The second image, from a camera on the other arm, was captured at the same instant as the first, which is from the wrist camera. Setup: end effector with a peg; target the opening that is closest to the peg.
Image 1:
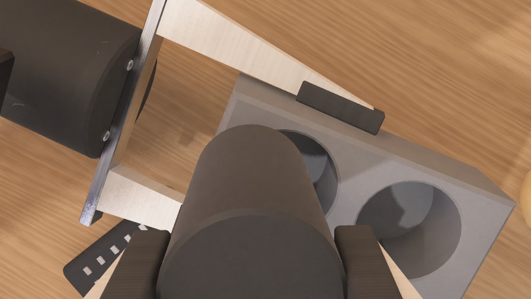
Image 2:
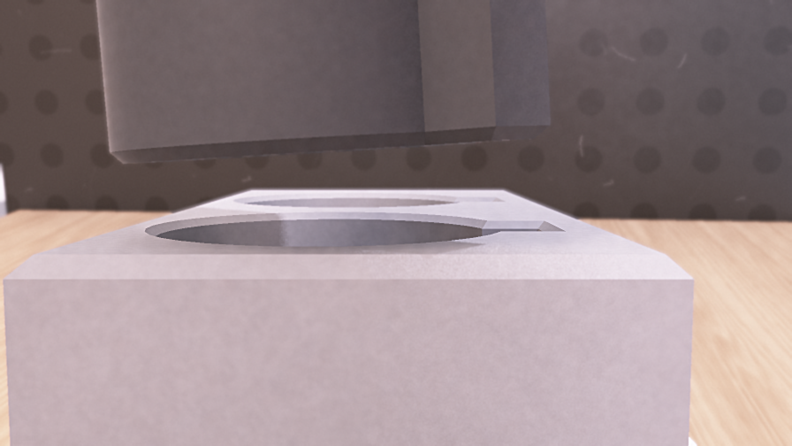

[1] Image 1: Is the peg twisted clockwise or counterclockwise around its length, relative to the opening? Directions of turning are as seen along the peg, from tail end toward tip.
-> Clockwise

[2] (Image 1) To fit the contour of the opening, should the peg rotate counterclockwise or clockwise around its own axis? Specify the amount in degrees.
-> 36 degrees counterclockwise

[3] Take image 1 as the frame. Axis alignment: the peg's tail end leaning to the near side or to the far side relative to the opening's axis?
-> Near side

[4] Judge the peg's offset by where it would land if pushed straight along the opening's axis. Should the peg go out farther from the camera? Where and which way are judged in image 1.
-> Yes

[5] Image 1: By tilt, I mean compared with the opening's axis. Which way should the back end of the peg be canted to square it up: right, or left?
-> It should be canted left.

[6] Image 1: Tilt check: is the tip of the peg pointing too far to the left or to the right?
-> left

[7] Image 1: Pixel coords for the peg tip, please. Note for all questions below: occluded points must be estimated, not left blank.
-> (250, 178)

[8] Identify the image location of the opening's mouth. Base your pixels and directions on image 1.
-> (282, 185)

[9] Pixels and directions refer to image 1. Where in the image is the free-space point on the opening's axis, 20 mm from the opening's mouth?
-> (284, 205)

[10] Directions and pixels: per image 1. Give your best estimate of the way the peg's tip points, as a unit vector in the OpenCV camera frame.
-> [-0.03, -0.24, 0.97]

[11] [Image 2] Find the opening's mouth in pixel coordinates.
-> (327, 225)

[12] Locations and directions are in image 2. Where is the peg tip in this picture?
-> (305, 153)

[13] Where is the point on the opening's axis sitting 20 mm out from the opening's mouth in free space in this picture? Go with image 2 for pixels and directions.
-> (326, 64)

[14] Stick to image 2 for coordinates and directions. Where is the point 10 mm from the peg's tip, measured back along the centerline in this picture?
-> (299, 60)

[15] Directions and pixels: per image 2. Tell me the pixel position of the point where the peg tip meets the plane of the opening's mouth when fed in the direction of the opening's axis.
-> (306, 237)

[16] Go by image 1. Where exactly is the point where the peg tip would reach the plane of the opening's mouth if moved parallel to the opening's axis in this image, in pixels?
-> (251, 170)
